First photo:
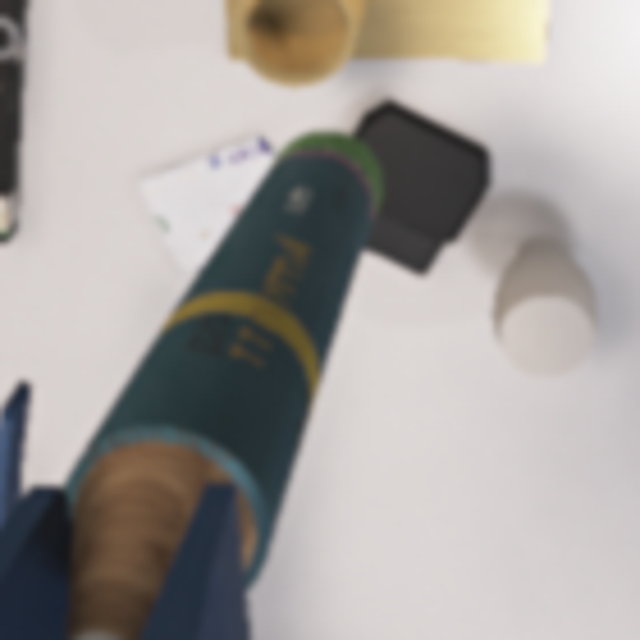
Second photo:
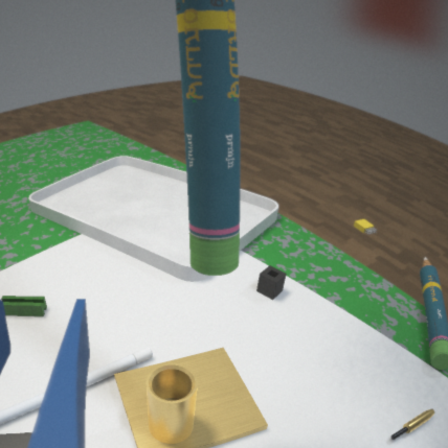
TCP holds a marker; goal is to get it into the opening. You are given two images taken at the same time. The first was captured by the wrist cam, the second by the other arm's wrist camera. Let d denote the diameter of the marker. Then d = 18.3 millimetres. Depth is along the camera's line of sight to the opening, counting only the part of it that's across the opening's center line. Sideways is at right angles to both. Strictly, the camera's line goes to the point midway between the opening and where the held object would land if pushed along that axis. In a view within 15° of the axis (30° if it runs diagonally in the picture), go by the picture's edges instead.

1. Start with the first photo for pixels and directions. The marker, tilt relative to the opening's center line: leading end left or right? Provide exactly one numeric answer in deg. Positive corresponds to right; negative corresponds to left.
3
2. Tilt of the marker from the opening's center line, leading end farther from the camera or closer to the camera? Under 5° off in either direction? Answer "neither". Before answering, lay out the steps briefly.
Leading end at [326, 183]
50 mm back along its center line: [280, 276]
If it were straight, that would be at [284, 334]
The difference has a component of 50.6 px closer to the camera
At about 6.79 px/mm, that's 50.6 / 6.79 = 7.5 mm
Its back end leans asin(7.5 / 50) = 9° that way, so its leading end points farther from the camera
Answer: Farther
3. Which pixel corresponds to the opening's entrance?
[294, 30]
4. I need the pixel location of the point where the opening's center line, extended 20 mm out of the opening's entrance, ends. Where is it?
[280, 60]
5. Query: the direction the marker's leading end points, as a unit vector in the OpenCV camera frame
[0.00, -0.48, 0.88]
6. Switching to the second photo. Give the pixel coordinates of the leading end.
[214, 265]
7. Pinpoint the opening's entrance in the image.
[171, 382]
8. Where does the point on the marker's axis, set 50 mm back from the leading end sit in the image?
[212, 132]
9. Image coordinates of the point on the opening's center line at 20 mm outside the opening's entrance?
[172, 355]
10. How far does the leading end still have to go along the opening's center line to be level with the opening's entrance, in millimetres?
69.7 mm
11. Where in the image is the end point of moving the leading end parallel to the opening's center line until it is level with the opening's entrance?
[202, 382]
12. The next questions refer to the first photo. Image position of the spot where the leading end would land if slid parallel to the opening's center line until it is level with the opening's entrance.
[365, 52]
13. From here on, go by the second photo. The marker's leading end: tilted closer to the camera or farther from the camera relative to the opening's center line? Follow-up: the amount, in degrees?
Closer, 8°
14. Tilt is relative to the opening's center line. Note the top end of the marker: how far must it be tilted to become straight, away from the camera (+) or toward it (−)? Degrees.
-8°
